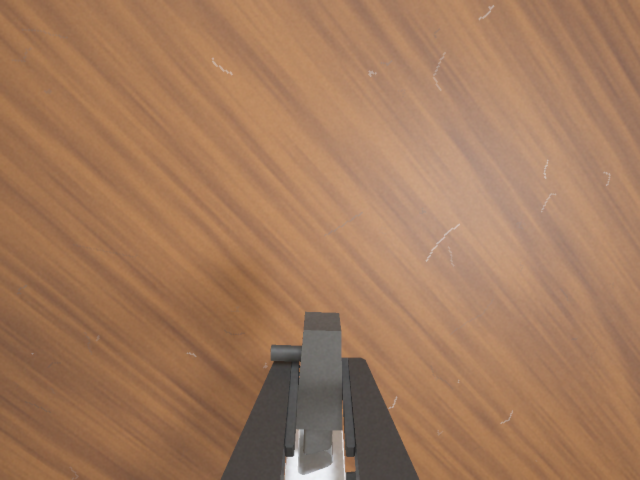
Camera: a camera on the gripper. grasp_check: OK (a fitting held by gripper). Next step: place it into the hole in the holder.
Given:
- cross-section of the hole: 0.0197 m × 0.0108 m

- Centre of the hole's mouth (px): (315, 447)
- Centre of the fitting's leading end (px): (317, 437)
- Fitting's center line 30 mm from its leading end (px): (321, 350)
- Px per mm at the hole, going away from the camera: 2.5
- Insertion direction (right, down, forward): [0.00, 0.92, 0.38]
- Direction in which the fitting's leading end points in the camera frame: [-0.04, 0.98, 0.20]
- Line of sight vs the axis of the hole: 42.6 deg
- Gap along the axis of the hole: 0.44 cm
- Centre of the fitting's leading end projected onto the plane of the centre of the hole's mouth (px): (317, 447)
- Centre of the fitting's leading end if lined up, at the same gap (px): (315, 437)
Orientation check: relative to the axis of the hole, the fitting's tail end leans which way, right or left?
Right
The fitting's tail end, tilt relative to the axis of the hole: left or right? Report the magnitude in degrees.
Right, 2.2 deg
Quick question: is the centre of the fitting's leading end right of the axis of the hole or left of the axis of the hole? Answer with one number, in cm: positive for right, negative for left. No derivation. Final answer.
+0.07
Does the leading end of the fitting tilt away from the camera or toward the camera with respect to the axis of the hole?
Toward
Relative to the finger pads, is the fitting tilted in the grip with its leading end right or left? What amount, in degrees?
Left, 2.1 deg
